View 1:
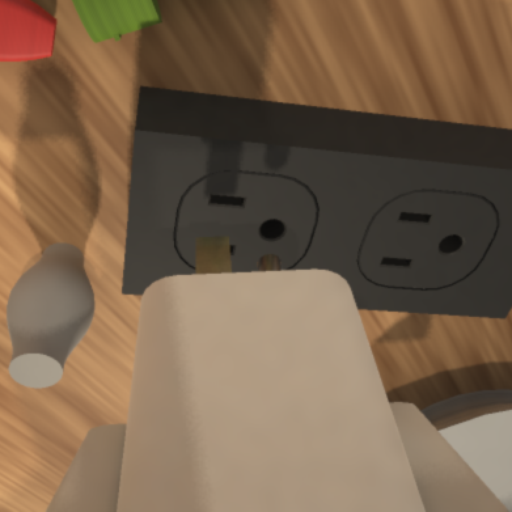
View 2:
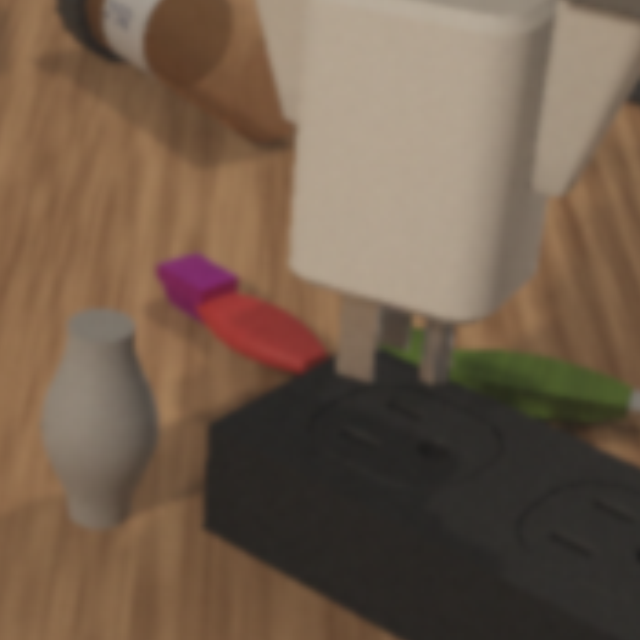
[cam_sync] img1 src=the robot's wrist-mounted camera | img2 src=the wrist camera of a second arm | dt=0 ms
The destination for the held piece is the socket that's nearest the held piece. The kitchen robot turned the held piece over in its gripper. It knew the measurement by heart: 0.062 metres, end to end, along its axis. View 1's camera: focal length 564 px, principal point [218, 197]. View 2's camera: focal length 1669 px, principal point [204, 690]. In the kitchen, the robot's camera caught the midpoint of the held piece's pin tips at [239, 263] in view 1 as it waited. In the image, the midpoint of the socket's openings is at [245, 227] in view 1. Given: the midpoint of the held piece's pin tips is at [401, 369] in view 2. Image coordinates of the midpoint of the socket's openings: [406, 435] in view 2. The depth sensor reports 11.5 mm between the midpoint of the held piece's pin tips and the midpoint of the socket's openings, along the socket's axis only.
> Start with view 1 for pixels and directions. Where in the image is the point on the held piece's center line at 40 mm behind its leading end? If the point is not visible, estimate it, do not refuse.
[258, 449]
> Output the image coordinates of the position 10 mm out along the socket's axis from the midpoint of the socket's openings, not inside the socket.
[251, 257]
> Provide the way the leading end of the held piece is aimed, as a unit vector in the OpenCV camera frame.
[-0.03, -0.55, 0.84]
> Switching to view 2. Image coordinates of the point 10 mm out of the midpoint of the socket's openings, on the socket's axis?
[413, 383]
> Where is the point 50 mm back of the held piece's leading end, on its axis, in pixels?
[435, 61]
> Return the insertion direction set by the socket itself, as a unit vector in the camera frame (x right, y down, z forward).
[-0.05, 0.75, 0.66]
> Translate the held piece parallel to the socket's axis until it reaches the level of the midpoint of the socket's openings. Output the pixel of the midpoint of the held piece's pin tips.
[392, 429]
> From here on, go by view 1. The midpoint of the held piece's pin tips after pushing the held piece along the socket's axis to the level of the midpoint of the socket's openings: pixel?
[234, 228]
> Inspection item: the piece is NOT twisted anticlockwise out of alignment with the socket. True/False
False
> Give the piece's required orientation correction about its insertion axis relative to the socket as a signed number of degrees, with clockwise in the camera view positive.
10°
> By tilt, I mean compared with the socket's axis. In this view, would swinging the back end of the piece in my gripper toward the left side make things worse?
Yes
